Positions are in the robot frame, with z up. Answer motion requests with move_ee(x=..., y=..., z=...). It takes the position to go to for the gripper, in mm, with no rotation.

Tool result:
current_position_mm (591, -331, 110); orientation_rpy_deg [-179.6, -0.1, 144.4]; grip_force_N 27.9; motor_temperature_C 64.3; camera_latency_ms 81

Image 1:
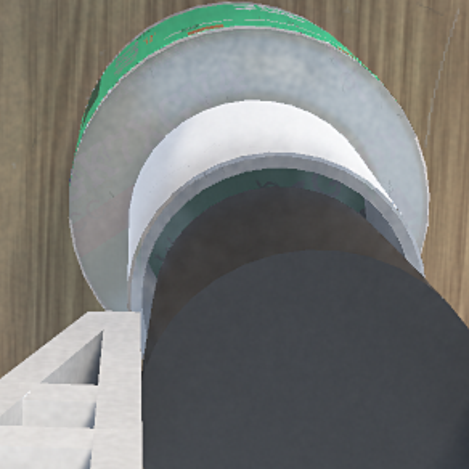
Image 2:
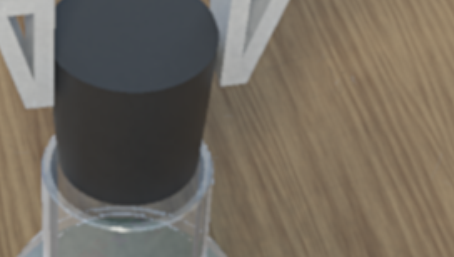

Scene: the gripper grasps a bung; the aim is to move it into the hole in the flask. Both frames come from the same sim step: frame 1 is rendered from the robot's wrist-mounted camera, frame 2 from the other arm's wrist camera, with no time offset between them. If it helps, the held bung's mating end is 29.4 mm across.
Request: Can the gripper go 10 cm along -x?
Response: move_ee(x=491, y=-331, z=110)
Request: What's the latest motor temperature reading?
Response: 64.3 C
